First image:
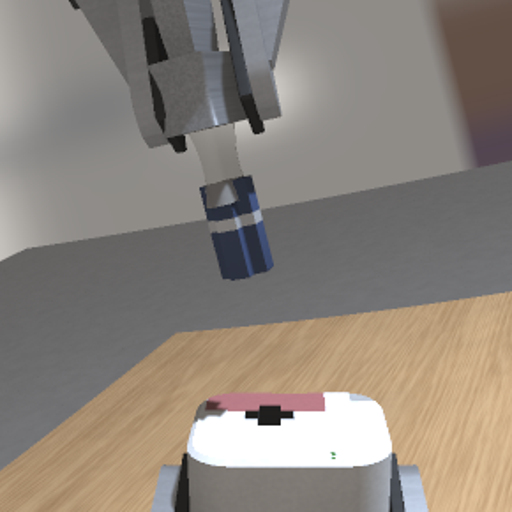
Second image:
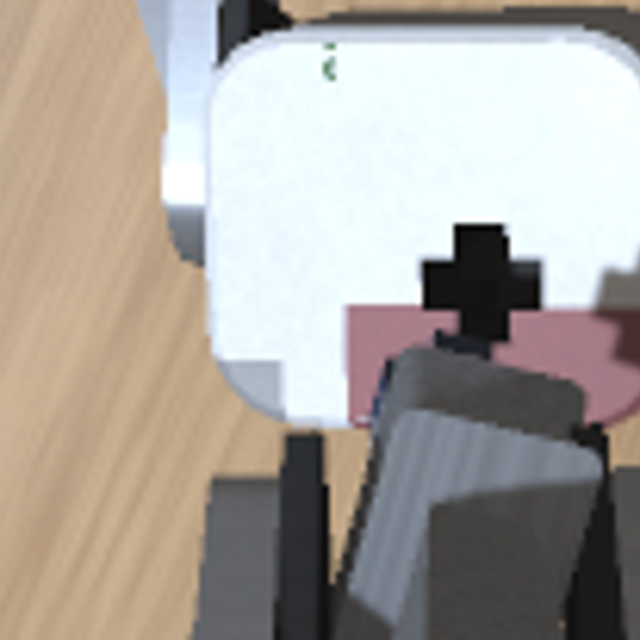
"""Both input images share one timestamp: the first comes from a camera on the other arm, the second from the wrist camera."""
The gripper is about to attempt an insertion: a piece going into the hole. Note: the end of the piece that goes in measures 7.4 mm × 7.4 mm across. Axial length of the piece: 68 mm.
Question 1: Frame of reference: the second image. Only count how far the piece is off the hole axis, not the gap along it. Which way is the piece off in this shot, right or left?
It's off to the right.
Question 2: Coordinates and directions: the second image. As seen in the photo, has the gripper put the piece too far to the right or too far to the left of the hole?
It has put it too far to the right.
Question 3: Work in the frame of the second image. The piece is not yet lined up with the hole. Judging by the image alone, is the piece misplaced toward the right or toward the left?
Toward the right
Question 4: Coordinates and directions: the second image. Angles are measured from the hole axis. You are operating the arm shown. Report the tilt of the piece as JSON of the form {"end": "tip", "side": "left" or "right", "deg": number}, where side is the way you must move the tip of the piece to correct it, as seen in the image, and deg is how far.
{"end": "tip", "side": "right", "deg": 14}
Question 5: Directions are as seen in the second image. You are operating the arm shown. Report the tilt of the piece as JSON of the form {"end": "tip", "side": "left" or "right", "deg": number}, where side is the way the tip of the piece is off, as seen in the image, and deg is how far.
{"end": "tip", "side": "left", "deg": 14}
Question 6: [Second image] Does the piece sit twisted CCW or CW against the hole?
It sits twisted 17° CW.
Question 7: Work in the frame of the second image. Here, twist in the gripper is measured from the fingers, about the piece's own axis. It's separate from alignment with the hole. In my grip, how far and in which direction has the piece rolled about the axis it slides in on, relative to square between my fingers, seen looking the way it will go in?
16° clockwise
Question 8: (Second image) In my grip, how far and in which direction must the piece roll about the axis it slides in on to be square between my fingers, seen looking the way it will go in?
16° counterclockwise
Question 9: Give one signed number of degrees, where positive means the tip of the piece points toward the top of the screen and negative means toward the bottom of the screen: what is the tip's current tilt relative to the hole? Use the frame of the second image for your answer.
3
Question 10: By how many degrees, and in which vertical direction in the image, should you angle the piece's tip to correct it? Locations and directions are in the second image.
3° down
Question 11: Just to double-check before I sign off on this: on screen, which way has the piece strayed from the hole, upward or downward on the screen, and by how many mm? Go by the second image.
Downward, 2.1 mm
